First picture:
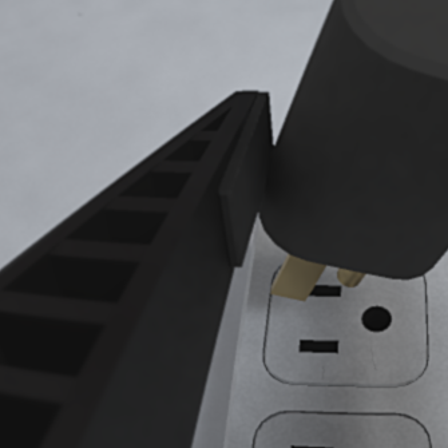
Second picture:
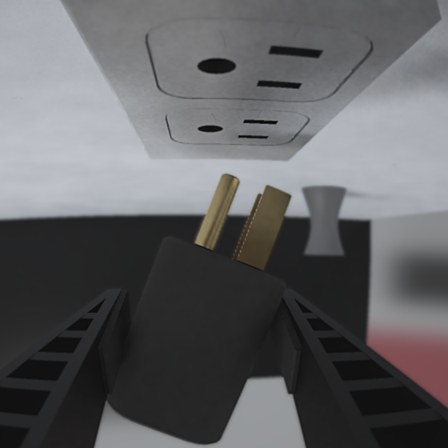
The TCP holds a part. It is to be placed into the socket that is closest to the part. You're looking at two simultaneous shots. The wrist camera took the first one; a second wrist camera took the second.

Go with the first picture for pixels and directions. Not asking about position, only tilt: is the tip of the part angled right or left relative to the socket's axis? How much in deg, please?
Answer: Left, 21°
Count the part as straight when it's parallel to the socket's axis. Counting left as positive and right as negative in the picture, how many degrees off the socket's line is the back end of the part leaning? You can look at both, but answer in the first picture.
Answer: -21°
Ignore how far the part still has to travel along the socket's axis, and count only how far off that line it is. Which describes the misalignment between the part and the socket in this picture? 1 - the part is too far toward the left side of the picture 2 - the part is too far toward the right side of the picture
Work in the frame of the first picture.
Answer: 1
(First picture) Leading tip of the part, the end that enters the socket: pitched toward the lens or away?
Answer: Away
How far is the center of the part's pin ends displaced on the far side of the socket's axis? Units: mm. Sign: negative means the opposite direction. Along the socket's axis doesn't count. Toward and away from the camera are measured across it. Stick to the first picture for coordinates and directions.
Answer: 3.4
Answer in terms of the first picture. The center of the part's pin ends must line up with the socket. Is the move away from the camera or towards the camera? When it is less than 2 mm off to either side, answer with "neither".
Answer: Towards
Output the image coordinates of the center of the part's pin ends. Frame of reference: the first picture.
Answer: (317, 271)
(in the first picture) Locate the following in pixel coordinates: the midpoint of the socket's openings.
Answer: (346, 318)
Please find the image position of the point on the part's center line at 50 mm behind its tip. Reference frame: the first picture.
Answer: (428, 83)
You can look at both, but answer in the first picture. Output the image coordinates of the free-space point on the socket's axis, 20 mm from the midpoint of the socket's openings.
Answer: (340, 263)
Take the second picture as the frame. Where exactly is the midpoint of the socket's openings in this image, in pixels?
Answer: (235, 129)
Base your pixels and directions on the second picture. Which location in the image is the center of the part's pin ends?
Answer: (254, 185)
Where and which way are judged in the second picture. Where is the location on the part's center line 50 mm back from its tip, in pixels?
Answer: (179, 376)
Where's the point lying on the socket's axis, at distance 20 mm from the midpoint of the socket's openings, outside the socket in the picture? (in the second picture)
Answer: (235, 211)
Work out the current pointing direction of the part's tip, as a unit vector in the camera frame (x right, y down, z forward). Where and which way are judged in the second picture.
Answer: [0.36, -0.93, -0.08]
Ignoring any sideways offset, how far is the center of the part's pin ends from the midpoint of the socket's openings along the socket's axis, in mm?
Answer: 13.3 mm
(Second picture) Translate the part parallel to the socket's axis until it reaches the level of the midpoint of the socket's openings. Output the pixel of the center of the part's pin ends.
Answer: (253, 132)
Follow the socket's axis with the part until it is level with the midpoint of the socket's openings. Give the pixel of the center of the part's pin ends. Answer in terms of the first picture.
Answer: (323, 306)
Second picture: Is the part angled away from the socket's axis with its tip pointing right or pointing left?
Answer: Right
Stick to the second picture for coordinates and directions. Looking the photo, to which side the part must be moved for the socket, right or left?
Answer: Left
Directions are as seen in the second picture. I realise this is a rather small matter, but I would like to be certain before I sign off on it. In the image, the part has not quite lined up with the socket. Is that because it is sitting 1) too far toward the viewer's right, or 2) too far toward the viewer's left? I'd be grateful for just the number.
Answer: 1
